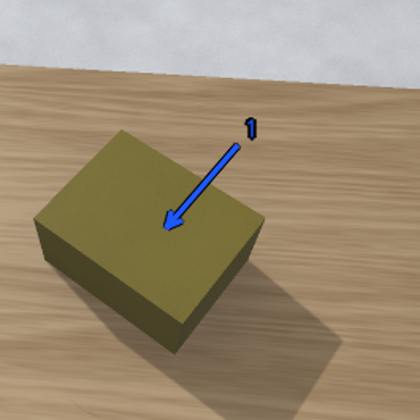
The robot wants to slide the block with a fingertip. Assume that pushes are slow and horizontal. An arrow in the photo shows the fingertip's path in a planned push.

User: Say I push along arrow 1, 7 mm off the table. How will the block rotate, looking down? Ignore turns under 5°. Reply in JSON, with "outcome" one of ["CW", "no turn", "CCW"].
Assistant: {"outcome": "no turn"}
